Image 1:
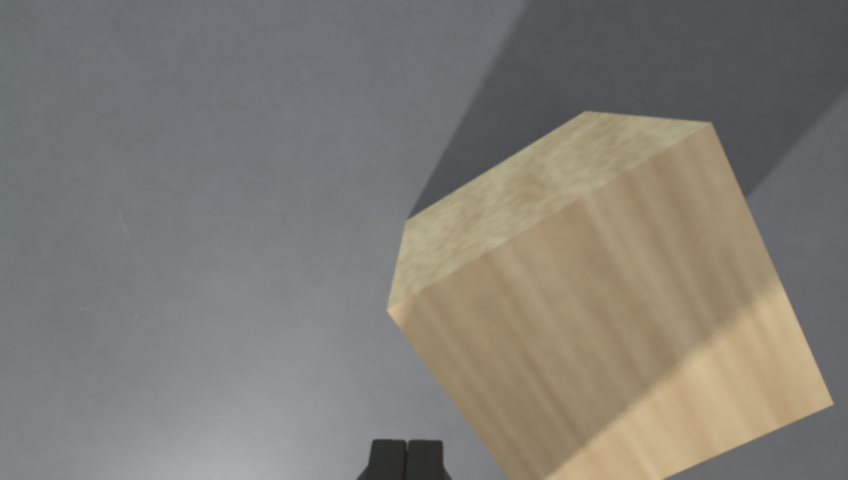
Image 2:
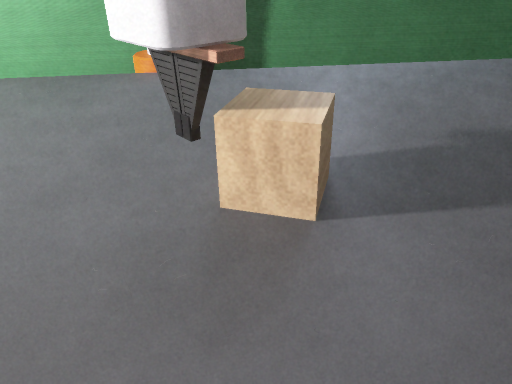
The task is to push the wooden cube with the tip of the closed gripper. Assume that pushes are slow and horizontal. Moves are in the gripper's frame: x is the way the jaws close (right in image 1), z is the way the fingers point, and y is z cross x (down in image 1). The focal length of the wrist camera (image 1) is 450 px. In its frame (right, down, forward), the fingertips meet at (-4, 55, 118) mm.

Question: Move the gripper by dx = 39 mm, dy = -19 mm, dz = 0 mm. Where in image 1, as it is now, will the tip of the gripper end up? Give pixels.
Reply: (563, 392)

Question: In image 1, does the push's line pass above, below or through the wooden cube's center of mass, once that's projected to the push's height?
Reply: Below it

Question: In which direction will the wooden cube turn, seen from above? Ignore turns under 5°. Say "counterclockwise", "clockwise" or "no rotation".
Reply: counterclockwise

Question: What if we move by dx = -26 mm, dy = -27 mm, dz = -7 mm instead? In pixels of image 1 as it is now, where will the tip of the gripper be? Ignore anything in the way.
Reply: (293, 377)
